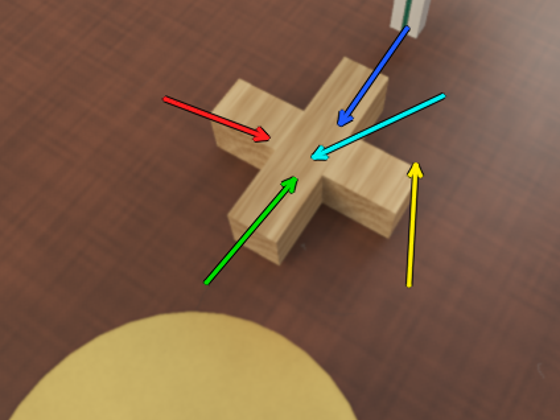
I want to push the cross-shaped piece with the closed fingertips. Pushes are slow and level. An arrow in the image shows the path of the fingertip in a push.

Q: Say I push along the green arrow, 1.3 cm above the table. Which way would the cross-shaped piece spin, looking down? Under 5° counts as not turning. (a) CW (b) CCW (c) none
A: c
